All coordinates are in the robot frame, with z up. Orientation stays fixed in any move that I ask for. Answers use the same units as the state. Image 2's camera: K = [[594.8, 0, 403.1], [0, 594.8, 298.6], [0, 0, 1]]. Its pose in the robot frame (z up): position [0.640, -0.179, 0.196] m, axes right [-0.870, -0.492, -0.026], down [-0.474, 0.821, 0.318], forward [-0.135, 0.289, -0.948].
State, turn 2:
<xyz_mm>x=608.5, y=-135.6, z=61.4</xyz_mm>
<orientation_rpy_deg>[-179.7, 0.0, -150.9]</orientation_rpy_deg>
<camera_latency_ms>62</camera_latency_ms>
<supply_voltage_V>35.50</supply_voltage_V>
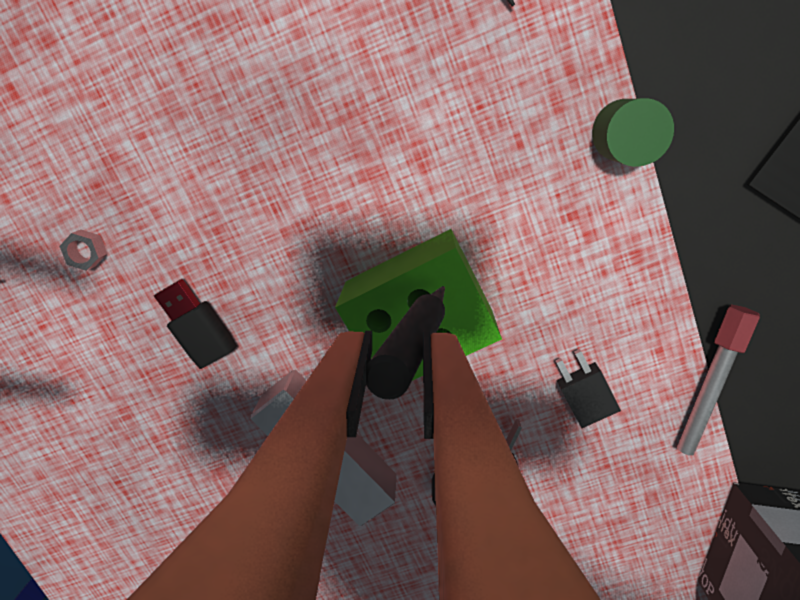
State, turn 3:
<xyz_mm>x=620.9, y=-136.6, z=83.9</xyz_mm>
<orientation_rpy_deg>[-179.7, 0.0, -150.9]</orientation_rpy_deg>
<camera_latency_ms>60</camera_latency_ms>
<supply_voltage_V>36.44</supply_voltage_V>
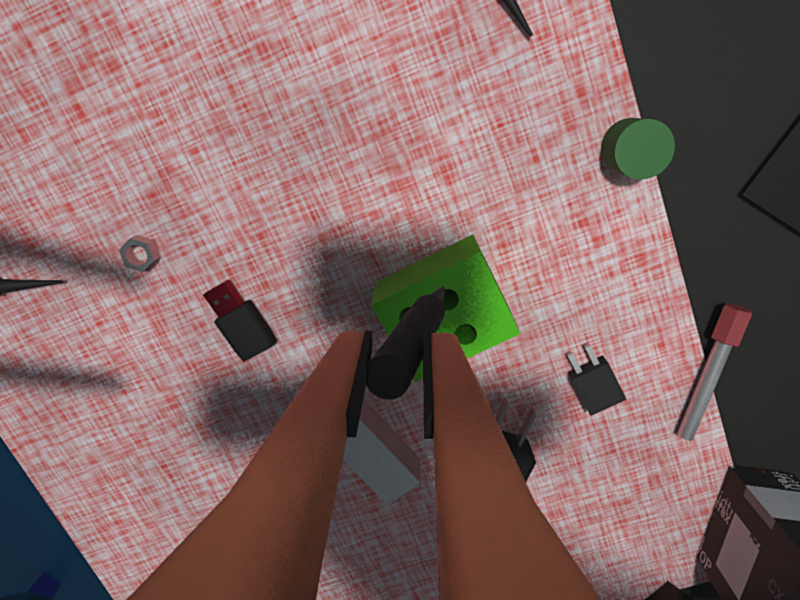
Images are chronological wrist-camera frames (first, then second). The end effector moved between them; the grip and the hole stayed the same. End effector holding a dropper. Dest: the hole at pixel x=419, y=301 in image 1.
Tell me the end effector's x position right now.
620.9 mm
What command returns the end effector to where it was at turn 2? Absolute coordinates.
x=608.5, y=-135.6, z=61.4
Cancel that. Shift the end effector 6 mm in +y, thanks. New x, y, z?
x=620.9, y=-130.6, z=83.9
